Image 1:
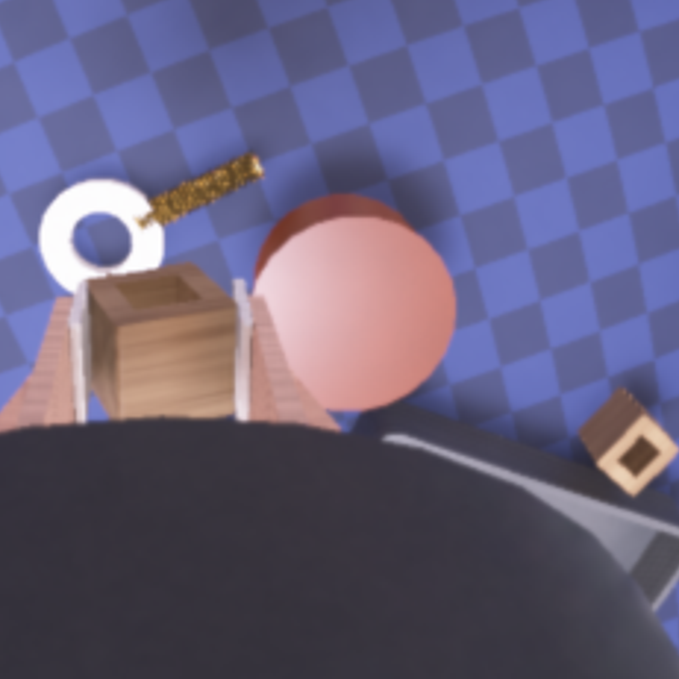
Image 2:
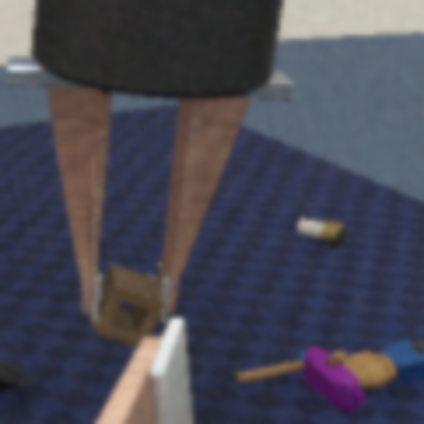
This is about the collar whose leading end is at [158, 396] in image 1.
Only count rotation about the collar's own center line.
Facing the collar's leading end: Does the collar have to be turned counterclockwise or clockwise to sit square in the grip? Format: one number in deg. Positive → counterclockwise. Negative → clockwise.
20
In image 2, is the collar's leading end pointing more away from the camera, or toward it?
toward
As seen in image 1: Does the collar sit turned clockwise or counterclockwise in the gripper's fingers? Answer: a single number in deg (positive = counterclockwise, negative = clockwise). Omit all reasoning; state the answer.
20
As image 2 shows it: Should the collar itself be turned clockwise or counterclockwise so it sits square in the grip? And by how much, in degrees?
counterclockwise, 20°
